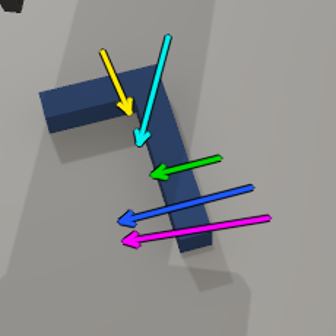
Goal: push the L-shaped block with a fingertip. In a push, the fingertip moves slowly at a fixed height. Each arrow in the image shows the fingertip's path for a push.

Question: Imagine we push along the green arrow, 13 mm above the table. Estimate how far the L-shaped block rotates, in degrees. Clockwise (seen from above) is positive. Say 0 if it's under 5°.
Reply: 22

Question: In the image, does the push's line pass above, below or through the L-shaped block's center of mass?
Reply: Below it

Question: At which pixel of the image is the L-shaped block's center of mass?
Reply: (142, 138)

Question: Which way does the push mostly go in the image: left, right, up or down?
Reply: left
